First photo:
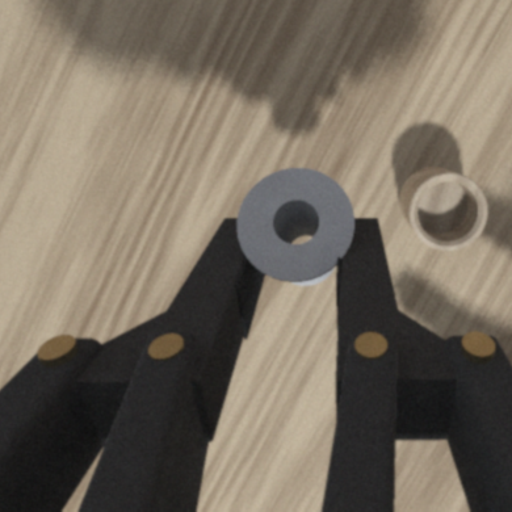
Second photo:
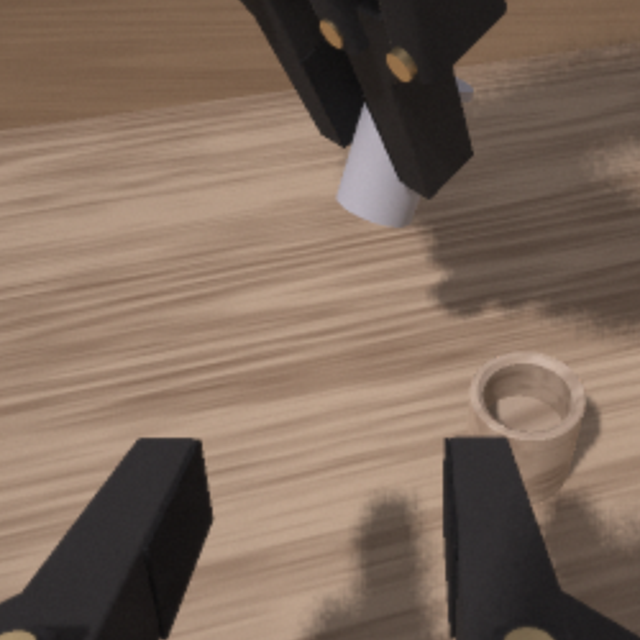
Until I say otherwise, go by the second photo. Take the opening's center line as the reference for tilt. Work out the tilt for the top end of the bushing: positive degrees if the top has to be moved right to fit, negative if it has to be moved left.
-19°

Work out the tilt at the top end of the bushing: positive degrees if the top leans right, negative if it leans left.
+19°

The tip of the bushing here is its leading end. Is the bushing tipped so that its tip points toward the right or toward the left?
Its tip points toward the left.

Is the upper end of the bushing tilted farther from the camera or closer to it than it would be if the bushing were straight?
farther

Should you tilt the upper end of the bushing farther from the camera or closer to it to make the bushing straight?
closer

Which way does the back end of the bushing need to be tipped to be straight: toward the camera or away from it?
The back end needs to be tipped toward the camera.

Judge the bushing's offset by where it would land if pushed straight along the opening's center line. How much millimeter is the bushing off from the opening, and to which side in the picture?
35.4 mm to the left

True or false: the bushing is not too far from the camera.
False
